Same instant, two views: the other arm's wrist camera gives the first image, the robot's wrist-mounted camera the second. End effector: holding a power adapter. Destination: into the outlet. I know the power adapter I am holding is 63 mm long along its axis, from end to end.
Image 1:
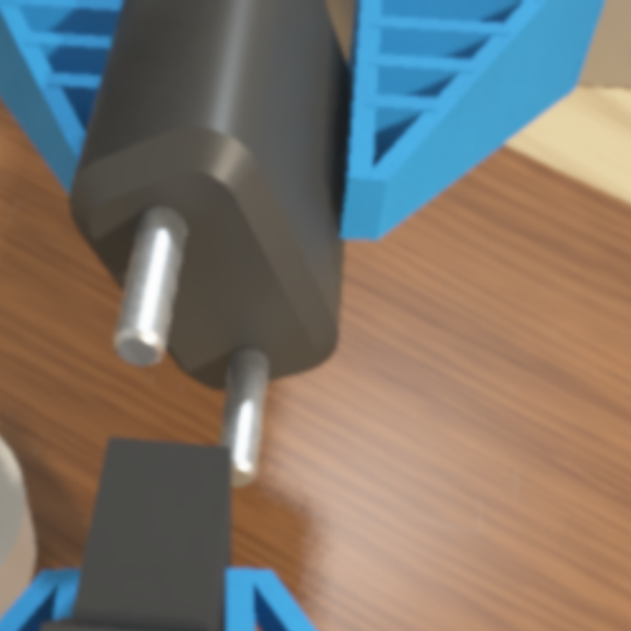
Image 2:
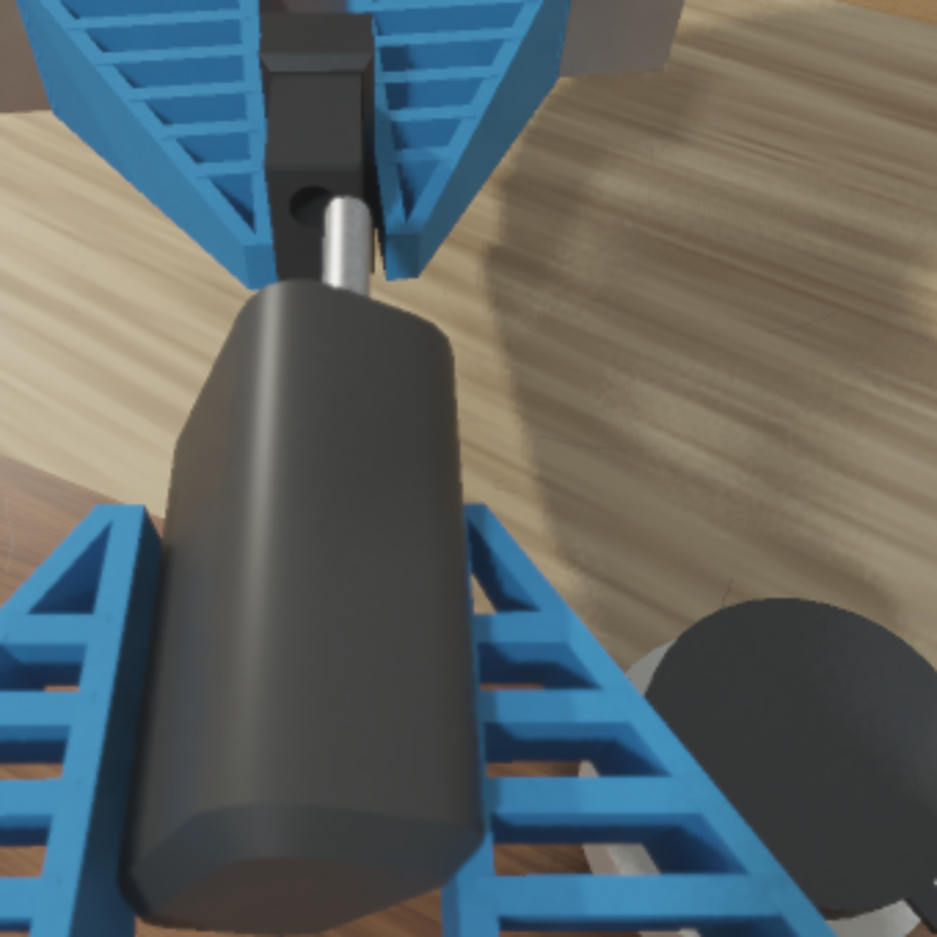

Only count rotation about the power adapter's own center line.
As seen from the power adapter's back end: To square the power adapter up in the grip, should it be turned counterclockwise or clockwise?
counterclockwise
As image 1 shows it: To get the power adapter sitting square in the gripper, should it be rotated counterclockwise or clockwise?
clockwise
